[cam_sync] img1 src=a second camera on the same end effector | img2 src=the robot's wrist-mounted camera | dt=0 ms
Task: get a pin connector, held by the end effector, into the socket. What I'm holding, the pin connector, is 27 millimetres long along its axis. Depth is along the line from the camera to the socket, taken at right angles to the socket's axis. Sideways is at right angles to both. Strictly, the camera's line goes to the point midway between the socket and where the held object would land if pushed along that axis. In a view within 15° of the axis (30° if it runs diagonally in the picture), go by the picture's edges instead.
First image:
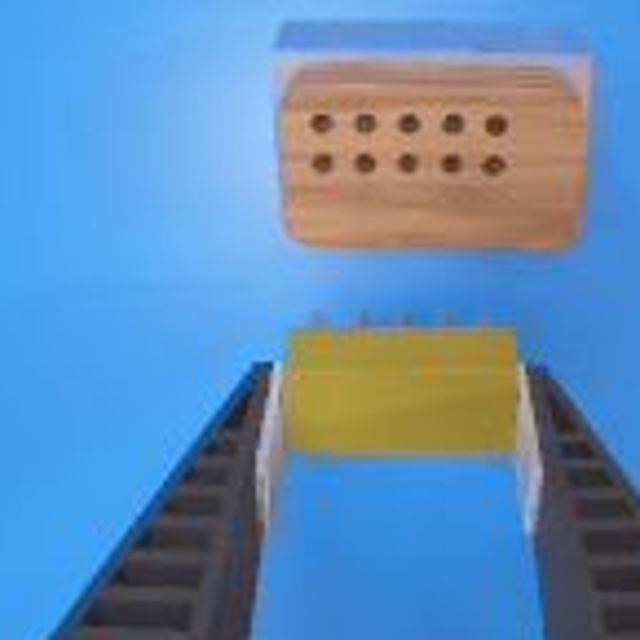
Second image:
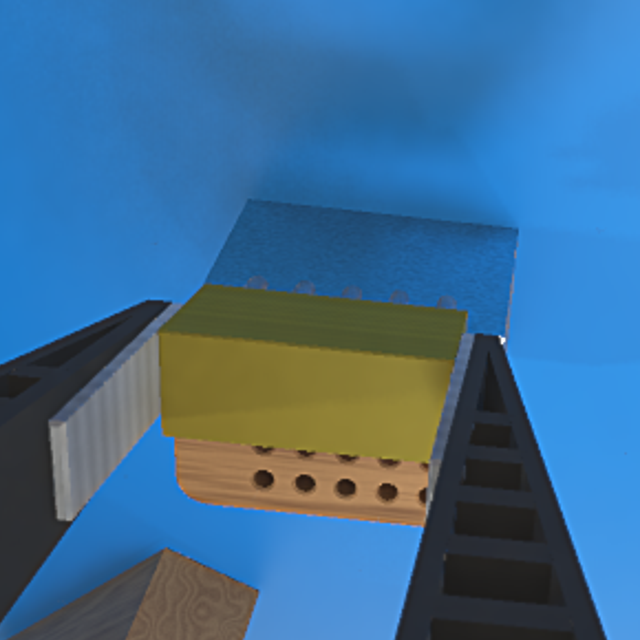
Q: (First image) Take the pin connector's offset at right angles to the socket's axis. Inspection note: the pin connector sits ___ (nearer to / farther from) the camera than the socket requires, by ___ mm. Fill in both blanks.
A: Farther from, 37 mm

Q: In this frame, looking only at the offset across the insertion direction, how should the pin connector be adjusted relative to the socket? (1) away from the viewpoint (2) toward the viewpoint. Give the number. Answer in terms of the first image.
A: 2

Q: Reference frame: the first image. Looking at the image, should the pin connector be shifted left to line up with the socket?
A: No

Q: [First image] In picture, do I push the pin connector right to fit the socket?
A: Yes
